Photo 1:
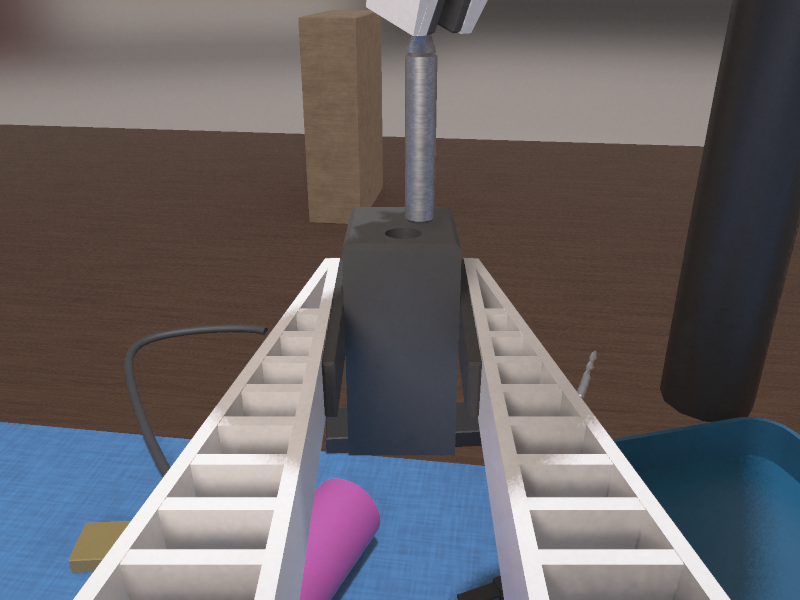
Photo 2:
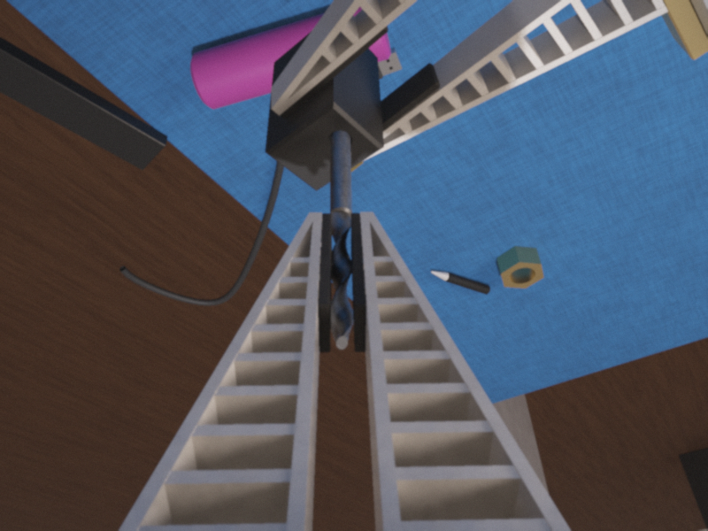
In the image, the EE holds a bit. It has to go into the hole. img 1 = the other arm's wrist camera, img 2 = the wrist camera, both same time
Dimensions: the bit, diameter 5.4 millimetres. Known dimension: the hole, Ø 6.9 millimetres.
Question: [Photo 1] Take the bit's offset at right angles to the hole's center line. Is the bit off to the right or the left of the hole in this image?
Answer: The right

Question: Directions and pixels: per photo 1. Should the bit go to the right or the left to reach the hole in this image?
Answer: The left

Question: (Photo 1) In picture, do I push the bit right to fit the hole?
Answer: No

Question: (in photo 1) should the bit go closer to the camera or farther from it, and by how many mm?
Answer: farther from the camera, 3 mm

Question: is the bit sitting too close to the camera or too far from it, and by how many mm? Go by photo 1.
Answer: too close to the camera, 3 mm
